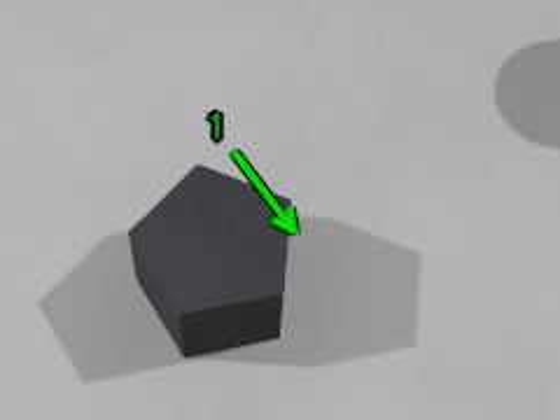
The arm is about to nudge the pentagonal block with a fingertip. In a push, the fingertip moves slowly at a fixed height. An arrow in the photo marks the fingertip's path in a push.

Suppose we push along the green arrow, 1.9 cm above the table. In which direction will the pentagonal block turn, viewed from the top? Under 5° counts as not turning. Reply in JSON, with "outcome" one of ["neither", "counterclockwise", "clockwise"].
{"outcome": "clockwise"}
